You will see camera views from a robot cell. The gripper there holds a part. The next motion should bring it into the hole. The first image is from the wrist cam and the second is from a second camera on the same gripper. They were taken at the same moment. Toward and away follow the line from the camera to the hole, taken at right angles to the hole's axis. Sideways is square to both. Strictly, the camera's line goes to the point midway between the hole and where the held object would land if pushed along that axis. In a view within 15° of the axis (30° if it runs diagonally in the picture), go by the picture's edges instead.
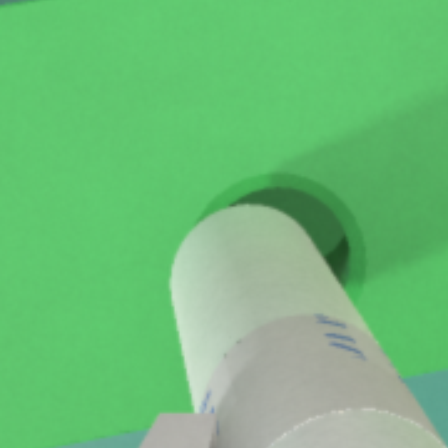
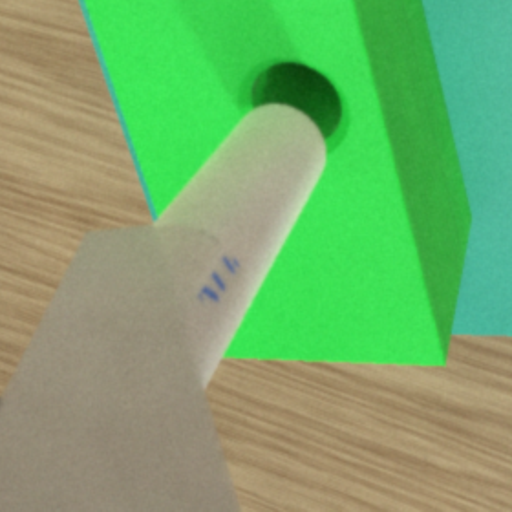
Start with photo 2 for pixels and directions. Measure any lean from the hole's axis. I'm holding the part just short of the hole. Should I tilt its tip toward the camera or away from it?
Toward the camera.
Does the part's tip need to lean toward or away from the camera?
It needs to lean toward the camera.
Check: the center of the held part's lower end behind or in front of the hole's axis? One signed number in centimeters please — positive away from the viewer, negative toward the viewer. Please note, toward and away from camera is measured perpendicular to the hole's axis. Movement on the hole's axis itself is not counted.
0.3
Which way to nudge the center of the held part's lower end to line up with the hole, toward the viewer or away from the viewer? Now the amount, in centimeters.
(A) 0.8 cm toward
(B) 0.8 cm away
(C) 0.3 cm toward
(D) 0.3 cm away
C
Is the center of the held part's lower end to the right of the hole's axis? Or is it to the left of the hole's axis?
right
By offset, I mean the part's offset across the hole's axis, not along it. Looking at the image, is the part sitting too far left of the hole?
No
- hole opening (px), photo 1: (276, 263)
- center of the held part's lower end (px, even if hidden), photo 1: (245, 276)
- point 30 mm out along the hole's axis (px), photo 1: (259, 322)
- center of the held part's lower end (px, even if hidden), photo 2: (280, 147)
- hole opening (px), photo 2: (292, 109)
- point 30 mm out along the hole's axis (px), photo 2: (241, 202)
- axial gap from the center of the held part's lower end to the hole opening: 0.8 cm
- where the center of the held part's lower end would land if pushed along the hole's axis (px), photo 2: (293, 123)
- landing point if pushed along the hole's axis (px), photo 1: (250, 262)
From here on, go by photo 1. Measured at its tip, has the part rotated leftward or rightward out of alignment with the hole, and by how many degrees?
Leftward, 10.0°
